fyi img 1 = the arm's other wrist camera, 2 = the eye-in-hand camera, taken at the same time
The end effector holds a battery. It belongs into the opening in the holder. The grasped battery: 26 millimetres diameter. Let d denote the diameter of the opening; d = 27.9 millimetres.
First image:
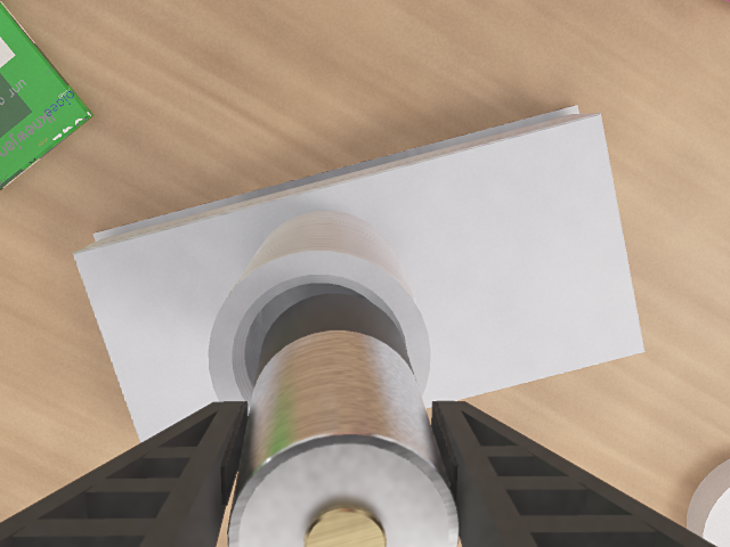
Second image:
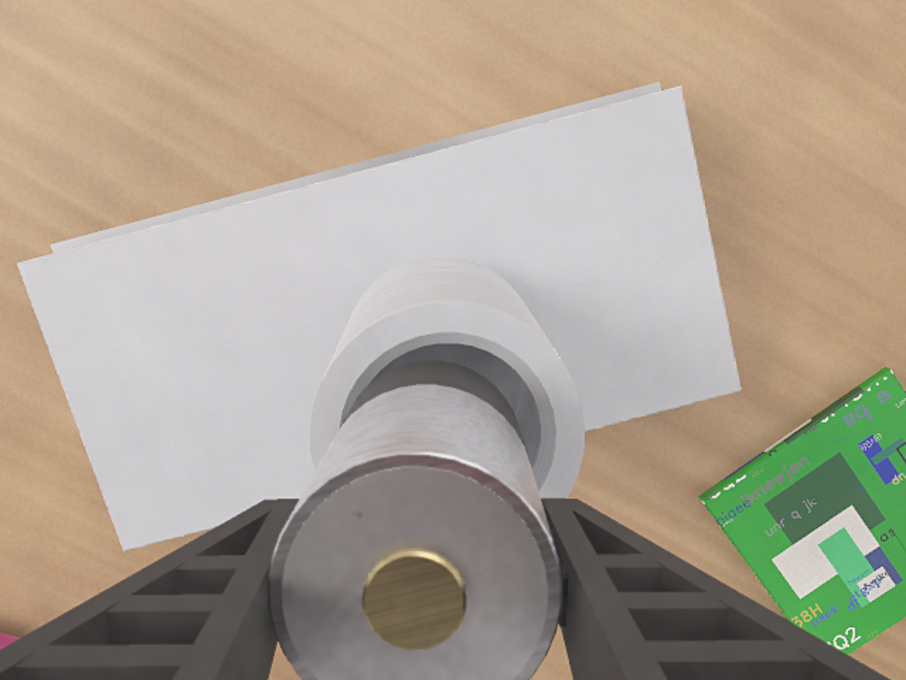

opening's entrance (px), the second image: (448, 438)
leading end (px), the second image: (431, 449)
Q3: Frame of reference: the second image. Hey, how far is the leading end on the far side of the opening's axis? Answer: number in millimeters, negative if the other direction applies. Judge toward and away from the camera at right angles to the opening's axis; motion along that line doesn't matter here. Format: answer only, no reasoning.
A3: 0
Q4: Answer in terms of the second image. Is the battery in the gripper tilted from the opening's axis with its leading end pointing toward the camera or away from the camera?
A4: away
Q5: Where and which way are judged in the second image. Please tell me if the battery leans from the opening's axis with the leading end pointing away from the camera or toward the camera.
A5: away
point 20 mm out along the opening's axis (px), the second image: (452, 489)
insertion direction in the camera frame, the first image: [-0.04, -0.21, 0.98]
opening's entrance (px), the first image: (320, 359)
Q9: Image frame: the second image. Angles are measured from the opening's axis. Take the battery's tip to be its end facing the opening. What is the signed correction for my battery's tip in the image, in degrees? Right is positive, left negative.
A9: -2°
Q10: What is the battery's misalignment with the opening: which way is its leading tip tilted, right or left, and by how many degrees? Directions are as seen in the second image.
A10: Right, 2 degrees
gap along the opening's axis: 3 mm
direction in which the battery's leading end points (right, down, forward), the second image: [0.00, -0.14, 0.99]
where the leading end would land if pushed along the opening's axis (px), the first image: (333, 356)
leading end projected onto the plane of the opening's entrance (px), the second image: (431, 442)
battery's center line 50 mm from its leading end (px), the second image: (414, 596)
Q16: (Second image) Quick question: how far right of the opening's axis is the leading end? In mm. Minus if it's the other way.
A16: -2
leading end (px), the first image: (333, 362)
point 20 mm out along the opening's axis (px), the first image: (316, 401)
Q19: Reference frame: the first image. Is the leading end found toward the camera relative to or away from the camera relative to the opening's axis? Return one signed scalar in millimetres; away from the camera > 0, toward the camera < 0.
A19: -1
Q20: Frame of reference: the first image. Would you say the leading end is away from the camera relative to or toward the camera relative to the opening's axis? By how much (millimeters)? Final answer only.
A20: toward, 1 mm
